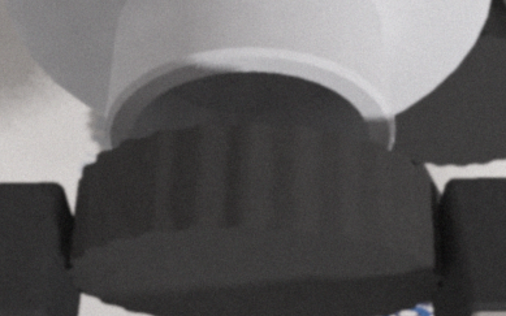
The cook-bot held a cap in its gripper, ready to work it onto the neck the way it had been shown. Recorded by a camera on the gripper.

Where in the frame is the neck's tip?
(250, 145)
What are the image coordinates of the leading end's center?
(257, 197)
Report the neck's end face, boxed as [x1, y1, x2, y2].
[111, 56, 388, 215]
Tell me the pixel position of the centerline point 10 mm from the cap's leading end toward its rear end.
(255, 269)
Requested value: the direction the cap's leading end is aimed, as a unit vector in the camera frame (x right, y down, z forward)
[0.02, -0.87, 0.48]
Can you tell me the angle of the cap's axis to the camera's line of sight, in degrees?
70°
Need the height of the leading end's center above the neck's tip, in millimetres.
9.8 mm
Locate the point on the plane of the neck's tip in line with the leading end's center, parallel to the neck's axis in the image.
(257, 138)
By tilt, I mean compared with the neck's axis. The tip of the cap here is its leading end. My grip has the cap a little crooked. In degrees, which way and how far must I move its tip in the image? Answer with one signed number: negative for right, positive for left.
2°
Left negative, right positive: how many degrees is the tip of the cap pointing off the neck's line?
2°
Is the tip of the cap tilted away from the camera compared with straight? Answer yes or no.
no
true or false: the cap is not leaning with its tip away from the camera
true
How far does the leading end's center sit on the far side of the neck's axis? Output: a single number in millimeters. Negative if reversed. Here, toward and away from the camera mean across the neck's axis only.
-1.8
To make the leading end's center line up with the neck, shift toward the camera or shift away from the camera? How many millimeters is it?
away, 1.8 mm
